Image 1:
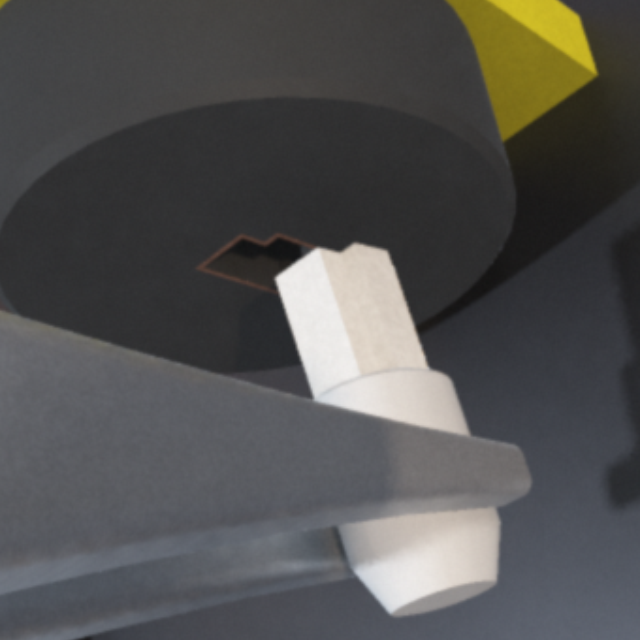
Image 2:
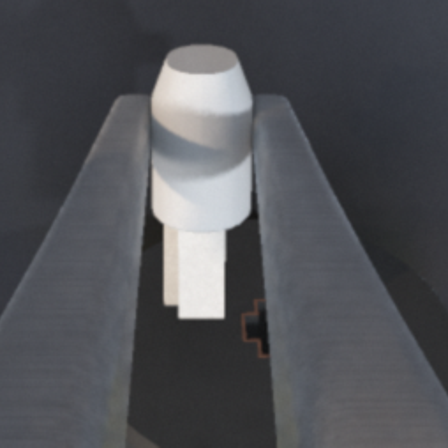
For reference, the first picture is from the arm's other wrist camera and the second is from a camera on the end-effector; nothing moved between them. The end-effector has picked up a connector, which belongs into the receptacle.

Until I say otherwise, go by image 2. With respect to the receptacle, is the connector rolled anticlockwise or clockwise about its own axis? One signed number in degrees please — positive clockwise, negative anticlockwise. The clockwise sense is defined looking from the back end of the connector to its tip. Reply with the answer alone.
1
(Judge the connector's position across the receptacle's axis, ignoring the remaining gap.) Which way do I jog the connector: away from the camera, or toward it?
away
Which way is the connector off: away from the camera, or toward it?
toward
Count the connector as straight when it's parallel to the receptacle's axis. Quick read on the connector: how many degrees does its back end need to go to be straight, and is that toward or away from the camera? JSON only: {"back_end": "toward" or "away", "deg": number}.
{"back_end": "toward", "deg": 7}
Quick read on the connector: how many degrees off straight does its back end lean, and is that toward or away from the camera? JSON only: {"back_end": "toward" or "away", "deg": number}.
{"back_end": "away", "deg": 7}
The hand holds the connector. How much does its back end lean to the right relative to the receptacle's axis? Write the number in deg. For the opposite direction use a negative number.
0
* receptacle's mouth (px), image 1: [264, 266]
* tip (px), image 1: [335, 269]
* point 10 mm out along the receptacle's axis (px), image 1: [280, 342]
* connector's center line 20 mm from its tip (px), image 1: [391, 438]
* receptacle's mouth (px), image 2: [282, 326]
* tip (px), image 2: [201, 296]
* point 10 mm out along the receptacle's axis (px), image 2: [283, 274]
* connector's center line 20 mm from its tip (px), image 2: [201, 175]
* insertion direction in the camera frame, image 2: [-0.01, 0.93, 0.37]
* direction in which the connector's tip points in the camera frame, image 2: [0.00, 0.97, 0.25]
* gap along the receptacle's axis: 8.1 mm
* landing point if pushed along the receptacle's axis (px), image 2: [201, 339]
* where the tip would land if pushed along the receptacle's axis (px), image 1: [320, 206]
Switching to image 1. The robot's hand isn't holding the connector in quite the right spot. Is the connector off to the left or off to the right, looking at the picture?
It's off to the right.
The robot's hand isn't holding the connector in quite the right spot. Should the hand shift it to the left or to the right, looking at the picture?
It should shift it to the left.
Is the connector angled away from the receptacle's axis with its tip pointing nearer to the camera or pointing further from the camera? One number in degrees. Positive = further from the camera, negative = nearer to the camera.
-6
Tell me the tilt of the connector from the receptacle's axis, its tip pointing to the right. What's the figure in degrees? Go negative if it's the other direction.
-5
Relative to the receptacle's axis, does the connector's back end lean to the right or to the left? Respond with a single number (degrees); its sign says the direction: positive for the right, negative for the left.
5
